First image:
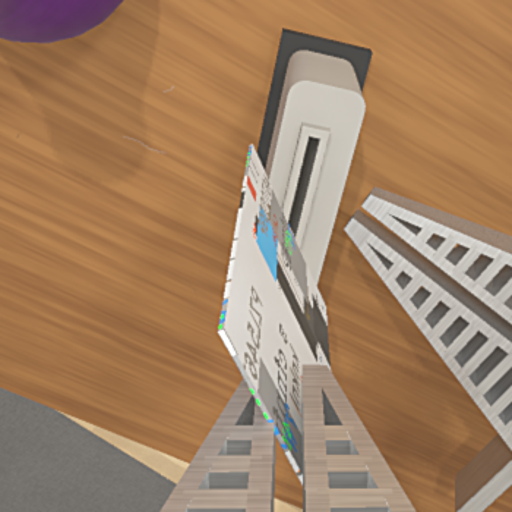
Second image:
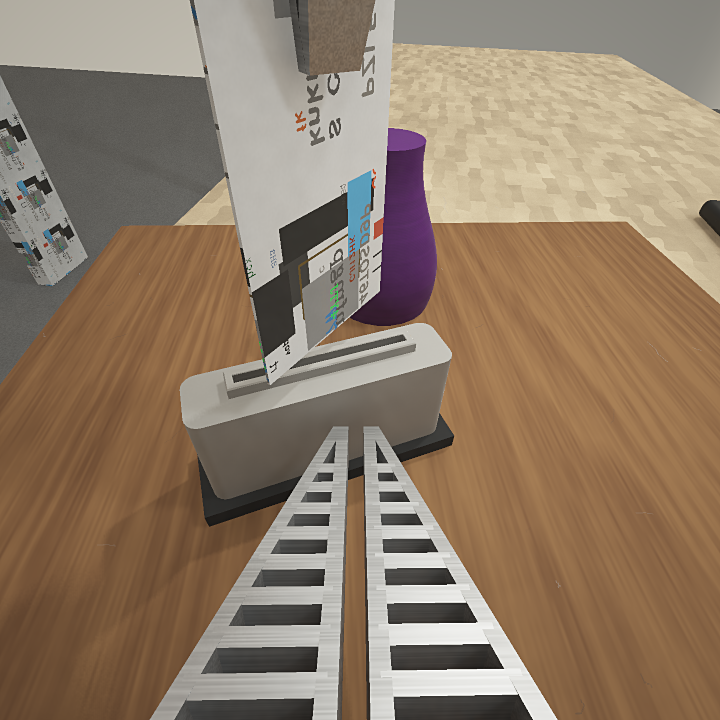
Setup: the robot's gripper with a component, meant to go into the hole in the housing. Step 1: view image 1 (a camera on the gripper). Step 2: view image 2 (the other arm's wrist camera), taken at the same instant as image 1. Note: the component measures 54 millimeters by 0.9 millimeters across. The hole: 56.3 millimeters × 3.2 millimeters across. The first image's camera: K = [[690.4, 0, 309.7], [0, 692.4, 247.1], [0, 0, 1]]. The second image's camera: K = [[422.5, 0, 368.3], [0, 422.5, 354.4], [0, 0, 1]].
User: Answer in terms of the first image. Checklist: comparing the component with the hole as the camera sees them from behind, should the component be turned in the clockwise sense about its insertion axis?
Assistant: Yes
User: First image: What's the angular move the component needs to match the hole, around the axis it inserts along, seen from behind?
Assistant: 35 degrees clockwise
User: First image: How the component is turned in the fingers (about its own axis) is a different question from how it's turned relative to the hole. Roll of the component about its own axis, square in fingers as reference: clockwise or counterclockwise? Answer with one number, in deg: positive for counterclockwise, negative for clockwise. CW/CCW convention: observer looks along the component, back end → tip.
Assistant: 22
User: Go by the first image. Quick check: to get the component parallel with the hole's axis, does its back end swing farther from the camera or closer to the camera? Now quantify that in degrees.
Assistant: 0 degrees
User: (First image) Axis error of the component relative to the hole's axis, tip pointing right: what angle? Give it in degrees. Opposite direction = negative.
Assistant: 0
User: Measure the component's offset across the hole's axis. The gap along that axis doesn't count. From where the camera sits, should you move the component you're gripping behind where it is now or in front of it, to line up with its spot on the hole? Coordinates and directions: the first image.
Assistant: Behind
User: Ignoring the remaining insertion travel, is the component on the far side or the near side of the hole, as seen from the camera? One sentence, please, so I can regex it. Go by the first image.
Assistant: It is on the near side.
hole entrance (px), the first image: [292, 228]
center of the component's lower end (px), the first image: [289, 230]
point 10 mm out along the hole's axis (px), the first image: [292, 244]
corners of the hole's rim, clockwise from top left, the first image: [308, 136], [320, 139], [277, 309], [267, 307]
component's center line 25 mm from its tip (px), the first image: [289, 275]
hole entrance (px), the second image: [323, 356]
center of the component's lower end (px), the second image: [330, 332]
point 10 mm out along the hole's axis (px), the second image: [322, 332]
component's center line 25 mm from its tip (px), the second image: [327, 260]
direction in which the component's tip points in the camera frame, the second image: [-0.03, 0.73, 0.68]
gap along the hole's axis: 8.2 mm
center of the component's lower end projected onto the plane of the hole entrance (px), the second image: [331, 351]
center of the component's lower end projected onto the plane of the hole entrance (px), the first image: [290, 218]
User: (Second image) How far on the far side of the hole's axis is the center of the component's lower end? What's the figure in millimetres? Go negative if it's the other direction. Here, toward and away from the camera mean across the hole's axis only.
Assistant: 2.1
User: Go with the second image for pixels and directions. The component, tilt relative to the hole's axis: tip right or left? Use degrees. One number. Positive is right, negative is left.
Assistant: 0
